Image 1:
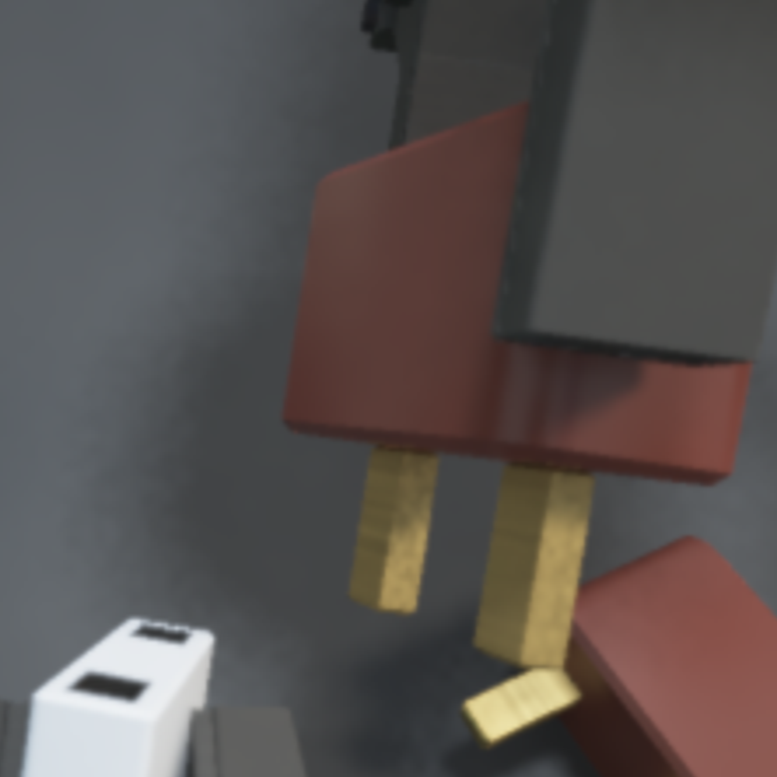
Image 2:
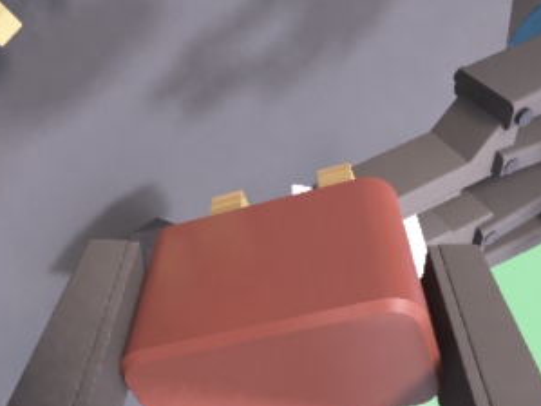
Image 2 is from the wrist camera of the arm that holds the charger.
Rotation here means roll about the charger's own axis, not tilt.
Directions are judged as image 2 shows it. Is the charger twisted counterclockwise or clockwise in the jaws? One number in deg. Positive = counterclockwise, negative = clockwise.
18.6

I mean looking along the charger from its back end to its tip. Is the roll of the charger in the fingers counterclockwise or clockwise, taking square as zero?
counterclockwise

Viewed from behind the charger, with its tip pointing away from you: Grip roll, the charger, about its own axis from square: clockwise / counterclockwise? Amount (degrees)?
counterclockwise, 18.6 degrees

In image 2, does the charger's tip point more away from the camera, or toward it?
away

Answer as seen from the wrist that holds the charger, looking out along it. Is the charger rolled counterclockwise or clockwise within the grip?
counterclockwise
